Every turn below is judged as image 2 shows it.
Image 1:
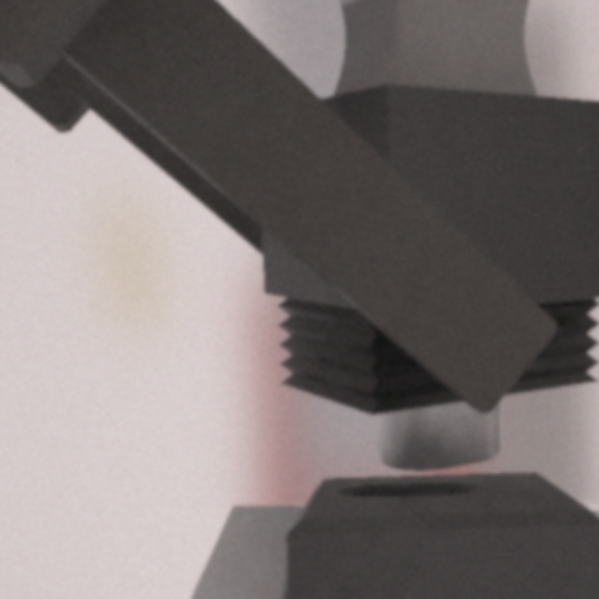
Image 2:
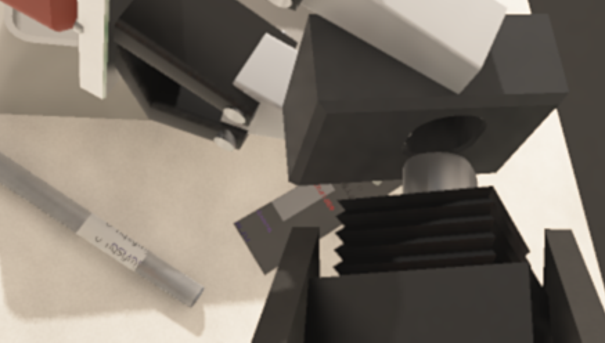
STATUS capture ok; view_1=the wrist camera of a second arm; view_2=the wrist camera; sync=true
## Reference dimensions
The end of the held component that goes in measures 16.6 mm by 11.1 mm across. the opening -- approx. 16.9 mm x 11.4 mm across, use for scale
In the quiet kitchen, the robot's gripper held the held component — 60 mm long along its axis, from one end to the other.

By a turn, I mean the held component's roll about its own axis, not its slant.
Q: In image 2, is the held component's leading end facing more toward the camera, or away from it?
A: away

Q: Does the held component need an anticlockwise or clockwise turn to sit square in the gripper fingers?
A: clockwise
